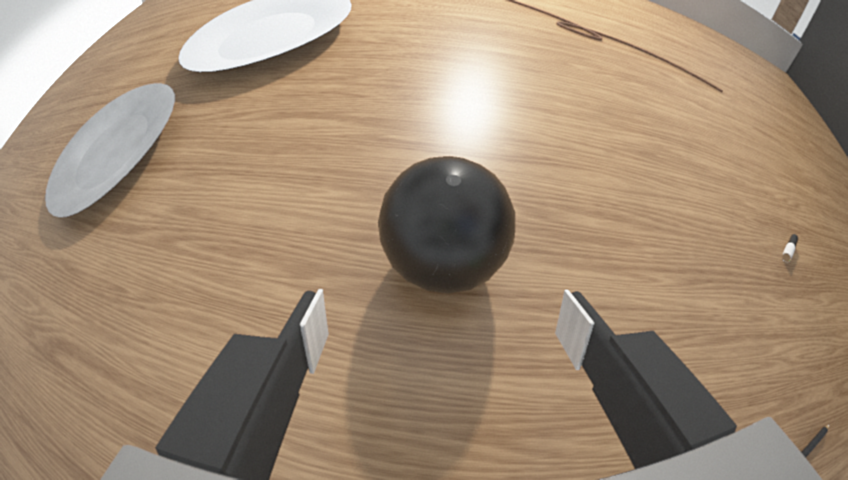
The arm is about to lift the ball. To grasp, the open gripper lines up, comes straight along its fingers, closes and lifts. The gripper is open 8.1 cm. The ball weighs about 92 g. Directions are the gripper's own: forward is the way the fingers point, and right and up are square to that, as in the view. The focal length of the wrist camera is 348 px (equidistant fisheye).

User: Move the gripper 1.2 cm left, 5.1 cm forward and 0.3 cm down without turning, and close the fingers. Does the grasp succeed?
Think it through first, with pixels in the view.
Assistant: Open fingertips: (326, 260) and (496, 262)
Their height above the table: 2.9 cm
Way in: a finger hits the ball at (504, 253).
Answer: No

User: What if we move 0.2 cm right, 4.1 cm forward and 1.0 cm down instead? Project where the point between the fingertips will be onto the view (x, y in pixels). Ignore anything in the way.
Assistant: (441, 285)

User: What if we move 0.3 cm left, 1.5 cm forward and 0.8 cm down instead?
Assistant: (434, 312)

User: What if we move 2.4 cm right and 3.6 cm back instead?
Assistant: (549, 384)

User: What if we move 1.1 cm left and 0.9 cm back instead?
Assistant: (412, 330)
